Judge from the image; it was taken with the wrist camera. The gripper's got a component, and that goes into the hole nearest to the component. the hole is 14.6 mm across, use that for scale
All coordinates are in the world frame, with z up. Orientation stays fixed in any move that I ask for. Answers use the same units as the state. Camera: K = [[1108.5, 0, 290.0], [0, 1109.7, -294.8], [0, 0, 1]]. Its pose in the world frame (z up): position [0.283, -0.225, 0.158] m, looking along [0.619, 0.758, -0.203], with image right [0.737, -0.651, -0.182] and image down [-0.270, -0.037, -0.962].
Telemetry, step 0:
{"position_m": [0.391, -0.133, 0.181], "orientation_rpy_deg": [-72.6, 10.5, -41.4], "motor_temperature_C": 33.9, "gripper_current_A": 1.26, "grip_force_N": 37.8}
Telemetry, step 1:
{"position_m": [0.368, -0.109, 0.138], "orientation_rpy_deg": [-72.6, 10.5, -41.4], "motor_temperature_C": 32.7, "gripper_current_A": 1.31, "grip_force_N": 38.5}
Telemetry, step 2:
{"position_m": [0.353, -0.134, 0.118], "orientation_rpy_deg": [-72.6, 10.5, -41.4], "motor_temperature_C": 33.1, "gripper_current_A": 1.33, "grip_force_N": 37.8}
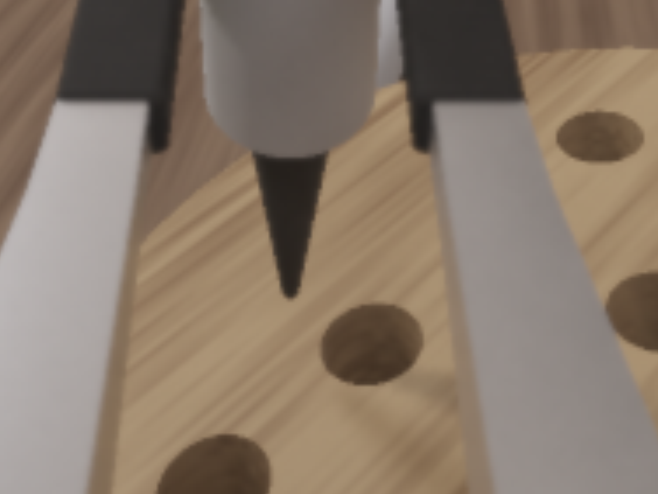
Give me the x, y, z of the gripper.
[0.353, -0.134, 0.118]
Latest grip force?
37.8 N
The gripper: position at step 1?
[0.368, -0.109, 0.138]
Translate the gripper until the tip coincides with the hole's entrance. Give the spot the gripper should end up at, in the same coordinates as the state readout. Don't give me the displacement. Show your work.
Now at [0.353, -0.134, 0.118]
Move by [0.009, -0.004, -0.012]
x: 0.353 + 0.009 = 0.362
y: -0.134 - 0.004 = -0.138
z: 0.118 - 0.012 = 0.106
Answer: [0.362, -0.138, 0.106]
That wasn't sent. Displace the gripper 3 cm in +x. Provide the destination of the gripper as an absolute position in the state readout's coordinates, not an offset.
[0.383, -0.134, 0.118]
